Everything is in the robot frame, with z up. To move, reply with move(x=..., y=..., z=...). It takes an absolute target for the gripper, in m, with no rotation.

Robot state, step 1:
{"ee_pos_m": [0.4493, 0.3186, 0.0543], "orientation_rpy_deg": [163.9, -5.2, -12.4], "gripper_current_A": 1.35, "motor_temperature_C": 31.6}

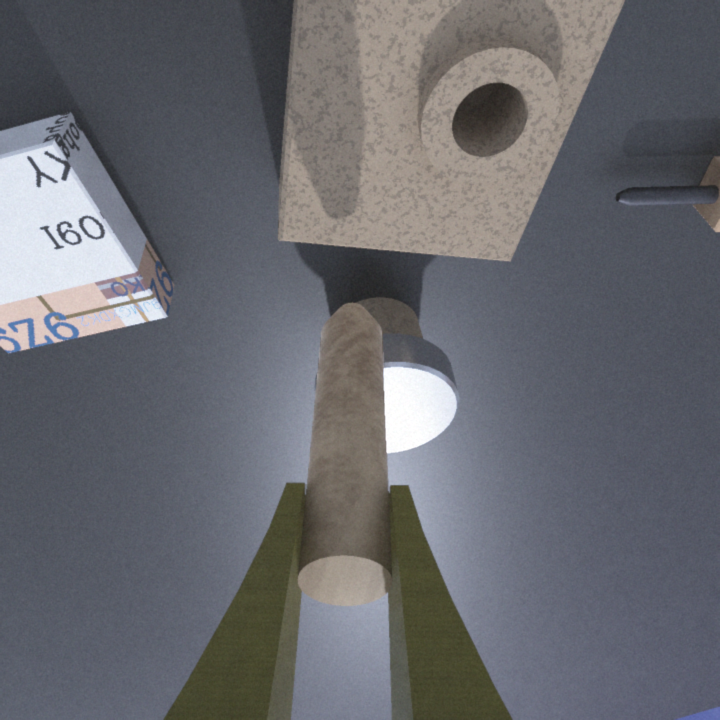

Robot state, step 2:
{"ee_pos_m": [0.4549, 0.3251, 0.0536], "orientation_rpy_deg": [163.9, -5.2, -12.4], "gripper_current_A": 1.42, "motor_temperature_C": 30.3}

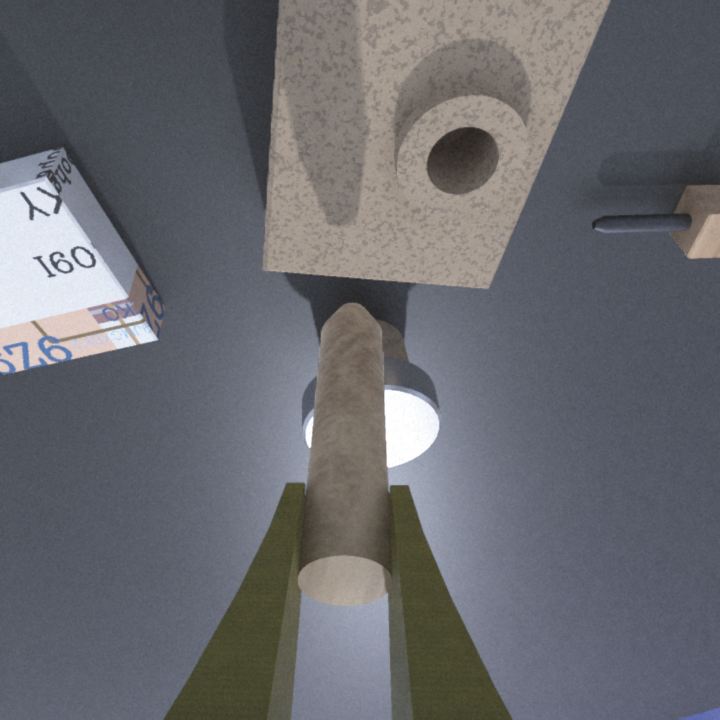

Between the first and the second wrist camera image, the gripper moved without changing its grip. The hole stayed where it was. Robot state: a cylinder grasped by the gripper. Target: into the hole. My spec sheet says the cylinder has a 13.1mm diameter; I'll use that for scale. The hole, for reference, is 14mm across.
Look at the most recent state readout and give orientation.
[163.9, -5.2, -12.4]

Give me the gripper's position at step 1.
[0.4493, 0.3186, 0.0543]

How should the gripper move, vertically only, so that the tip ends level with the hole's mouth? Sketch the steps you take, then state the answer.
Now at [0.4549, 0.3251, 0.0536]
Move by [0.0000, 0.0000, -0.0062]
x: 0.4549 + 0.0000 = 0.4549
y: 0.3251 + 0.0000 = 0.3251
z: 0.0536 - 0.0062 = 0.0474
Final answer: move(x=0.4549, y=0.3251, z=0.0474)
